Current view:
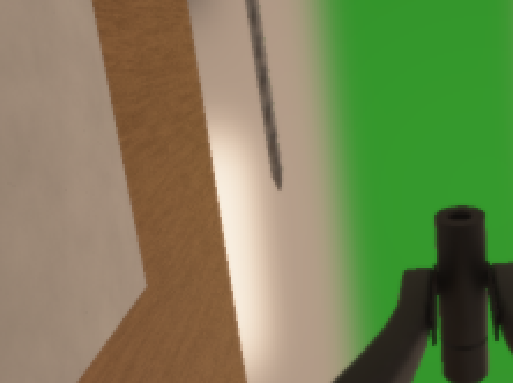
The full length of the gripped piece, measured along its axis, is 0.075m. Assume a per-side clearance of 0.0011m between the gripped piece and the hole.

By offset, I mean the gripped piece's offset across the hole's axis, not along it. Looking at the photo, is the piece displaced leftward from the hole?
Yes
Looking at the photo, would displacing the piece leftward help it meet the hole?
No
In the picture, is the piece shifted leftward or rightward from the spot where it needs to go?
It's shifted leftward.
